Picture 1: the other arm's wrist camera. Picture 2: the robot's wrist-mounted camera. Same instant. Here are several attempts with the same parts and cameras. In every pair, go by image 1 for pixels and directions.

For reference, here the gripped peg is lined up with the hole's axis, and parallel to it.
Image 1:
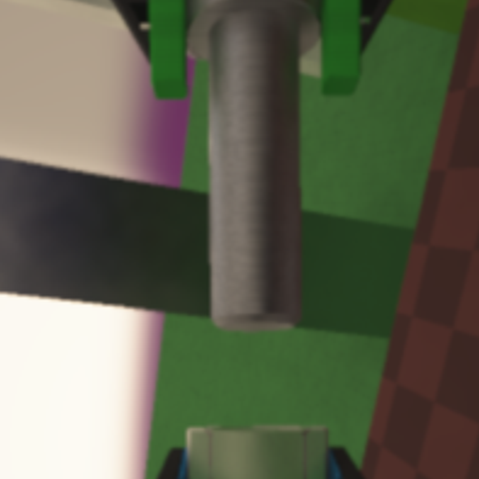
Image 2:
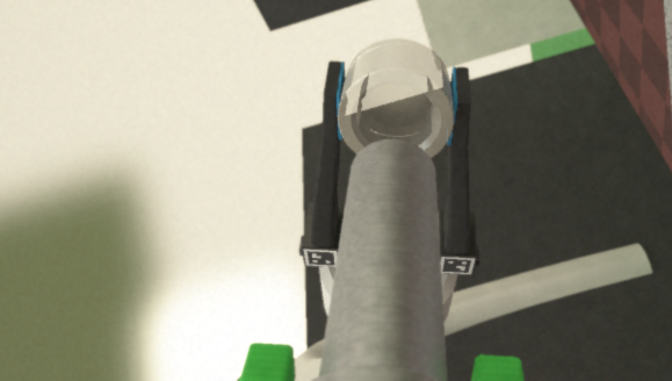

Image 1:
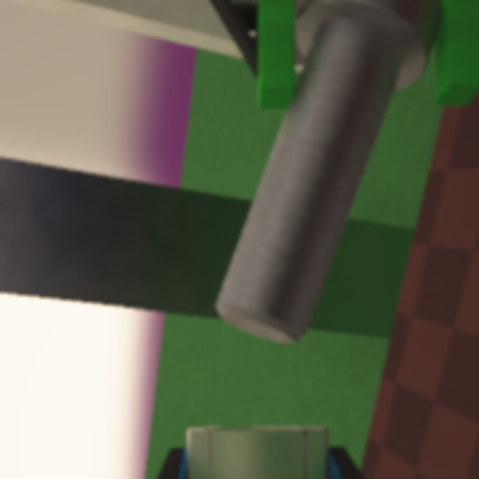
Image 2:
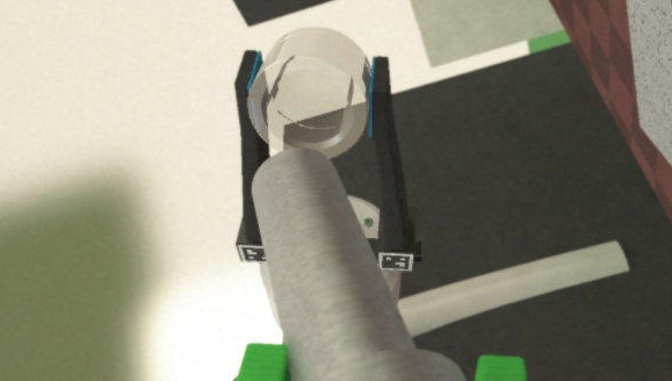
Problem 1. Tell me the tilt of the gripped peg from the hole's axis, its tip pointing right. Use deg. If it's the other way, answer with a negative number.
-20.5
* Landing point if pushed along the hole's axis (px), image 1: [257, 429]

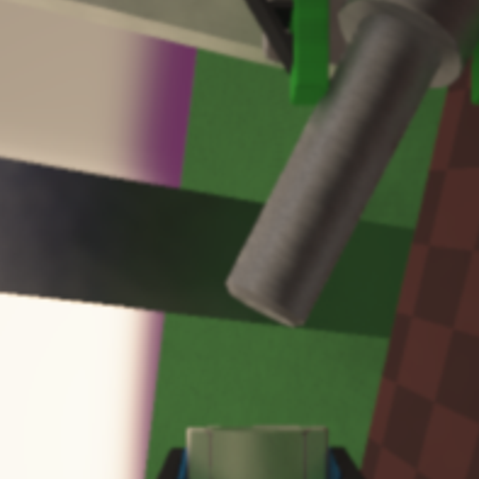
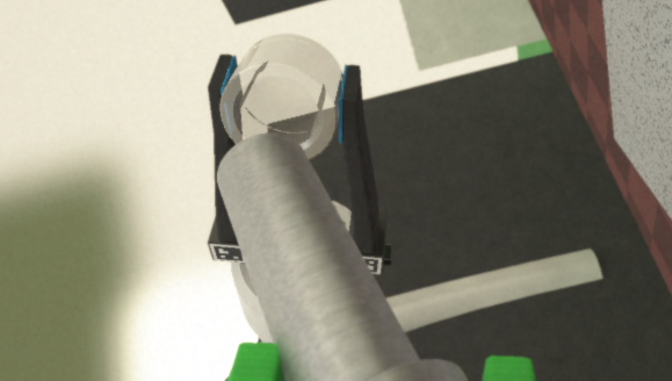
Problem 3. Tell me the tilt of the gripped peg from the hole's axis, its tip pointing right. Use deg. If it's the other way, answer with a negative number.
-28.4
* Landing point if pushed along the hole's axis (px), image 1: [263, 427]
